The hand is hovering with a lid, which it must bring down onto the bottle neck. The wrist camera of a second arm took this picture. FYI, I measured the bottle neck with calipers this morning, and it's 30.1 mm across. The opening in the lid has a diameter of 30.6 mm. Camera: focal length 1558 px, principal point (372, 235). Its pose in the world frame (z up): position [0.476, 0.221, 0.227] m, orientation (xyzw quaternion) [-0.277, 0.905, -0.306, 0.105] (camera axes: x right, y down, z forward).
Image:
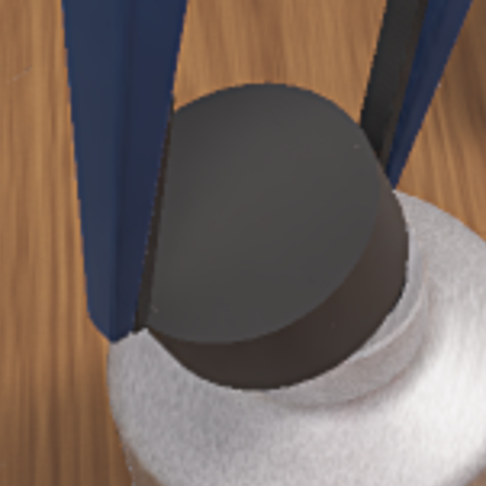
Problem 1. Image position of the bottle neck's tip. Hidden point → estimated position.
(314, 269)

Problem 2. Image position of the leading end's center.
(275, 262)

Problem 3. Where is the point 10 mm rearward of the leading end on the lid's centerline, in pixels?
(249, 226)

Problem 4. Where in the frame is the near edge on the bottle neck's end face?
(324, 360)

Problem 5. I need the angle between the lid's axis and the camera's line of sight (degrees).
32.7°

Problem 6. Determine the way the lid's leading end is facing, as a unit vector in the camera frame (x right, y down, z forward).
[0.26, 0.46, 0.85]

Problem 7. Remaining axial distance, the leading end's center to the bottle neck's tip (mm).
5.1 mm

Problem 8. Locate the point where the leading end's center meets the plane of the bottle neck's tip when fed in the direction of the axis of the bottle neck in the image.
(277, 286)

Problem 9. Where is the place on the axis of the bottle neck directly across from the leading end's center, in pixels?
(312, 245)

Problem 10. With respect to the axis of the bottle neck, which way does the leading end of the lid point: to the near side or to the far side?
Far side

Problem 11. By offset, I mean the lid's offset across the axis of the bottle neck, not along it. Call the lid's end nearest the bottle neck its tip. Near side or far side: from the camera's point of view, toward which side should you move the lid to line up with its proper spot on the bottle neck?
Far side

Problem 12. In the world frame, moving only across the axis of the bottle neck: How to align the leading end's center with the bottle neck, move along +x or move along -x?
-x

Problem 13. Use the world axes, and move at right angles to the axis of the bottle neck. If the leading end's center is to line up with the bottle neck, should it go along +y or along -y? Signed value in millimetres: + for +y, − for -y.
-4.8

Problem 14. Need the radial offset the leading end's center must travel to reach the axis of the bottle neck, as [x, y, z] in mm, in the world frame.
[-2.4, -4.8, 0.0]

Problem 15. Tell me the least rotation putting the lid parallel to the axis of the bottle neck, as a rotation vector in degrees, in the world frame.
[15, -6, 0]

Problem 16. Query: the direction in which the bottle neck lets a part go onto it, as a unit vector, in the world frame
[0.00, 0.00, -1.00]

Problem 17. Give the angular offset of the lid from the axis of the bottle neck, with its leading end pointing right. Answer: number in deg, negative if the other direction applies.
14.6
